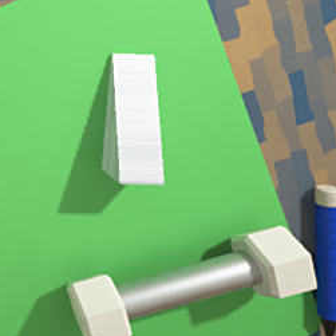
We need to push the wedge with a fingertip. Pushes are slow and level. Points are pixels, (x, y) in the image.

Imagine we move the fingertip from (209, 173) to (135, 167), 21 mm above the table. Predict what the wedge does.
It slides, and turns clockwise by about 20° (seen from above).
